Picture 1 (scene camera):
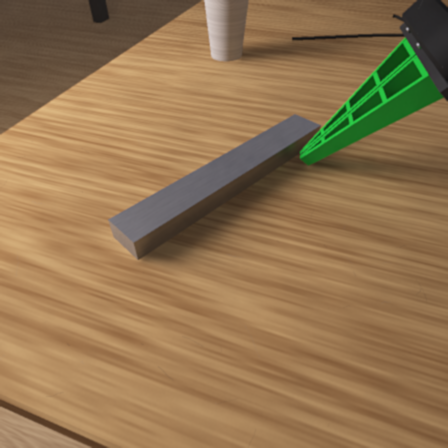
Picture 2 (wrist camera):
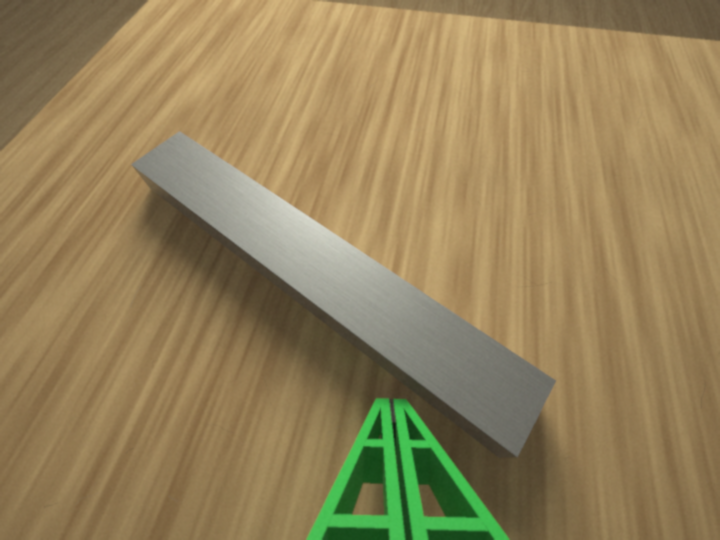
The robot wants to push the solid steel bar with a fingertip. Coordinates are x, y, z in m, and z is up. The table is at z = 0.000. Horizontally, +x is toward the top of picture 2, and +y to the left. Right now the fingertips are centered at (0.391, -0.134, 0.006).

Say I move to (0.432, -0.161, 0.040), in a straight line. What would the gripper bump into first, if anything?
The solid steel bar
